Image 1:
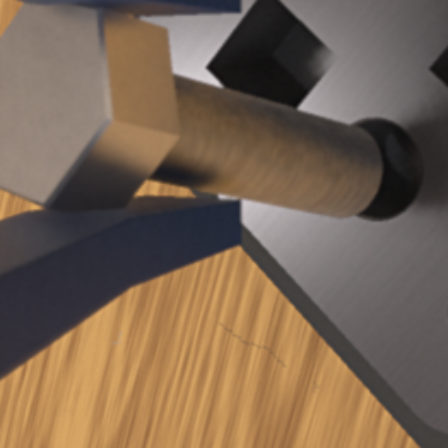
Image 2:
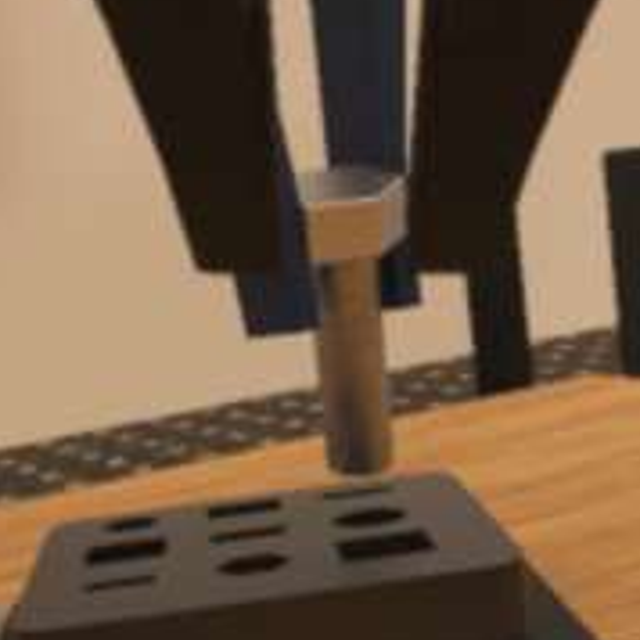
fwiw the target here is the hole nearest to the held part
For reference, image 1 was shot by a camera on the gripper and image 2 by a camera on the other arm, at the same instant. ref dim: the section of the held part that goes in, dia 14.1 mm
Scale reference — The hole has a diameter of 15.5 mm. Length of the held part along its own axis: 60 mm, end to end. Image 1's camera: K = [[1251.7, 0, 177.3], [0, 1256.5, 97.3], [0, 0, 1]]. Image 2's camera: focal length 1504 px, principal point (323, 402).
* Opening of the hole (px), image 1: (374, 169)
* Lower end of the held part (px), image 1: (343, 171)
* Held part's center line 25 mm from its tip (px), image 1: (232, 144)
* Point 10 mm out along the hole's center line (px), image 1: (347, 172)
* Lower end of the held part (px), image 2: (360, 461)
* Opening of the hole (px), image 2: (369, 517)
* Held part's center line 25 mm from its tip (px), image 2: (350, 350)
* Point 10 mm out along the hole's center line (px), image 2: (363, 470)
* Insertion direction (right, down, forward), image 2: [0.12, 0.98, 0.15]
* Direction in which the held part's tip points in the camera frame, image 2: [0.10, 0.90, 0.42]
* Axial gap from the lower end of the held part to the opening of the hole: 12 mm
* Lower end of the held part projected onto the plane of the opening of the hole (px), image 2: (367, 517)
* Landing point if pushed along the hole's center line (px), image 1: (376, 167)
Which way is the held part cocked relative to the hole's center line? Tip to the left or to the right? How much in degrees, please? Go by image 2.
Left, 1°
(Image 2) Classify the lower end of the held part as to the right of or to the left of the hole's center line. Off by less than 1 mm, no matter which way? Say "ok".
ok
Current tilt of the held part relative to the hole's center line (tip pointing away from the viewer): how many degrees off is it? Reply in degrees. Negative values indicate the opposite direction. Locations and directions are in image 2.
16
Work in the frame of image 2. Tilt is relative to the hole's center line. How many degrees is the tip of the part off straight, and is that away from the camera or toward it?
16°, away from the camera
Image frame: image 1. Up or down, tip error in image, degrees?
Down 12°
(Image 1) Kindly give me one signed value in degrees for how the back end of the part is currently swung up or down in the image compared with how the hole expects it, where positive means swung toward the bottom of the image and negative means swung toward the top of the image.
-12°
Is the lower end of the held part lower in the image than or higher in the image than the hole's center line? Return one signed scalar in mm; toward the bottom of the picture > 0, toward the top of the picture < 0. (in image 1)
0
